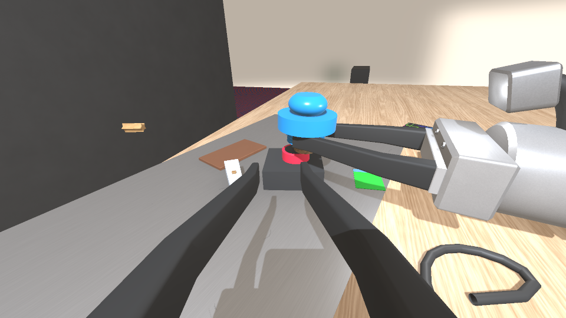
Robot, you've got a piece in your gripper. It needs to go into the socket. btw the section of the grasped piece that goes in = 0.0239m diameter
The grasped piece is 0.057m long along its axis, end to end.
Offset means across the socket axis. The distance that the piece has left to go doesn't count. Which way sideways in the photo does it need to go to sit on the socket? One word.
left

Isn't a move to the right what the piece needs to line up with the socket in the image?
No

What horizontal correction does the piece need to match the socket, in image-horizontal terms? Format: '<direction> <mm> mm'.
left 10 mm

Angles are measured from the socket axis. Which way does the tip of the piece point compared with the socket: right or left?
Left

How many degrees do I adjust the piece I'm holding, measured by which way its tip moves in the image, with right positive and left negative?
2°

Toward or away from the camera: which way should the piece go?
Away from the camera

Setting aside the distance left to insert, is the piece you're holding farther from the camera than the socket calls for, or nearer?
Nearer
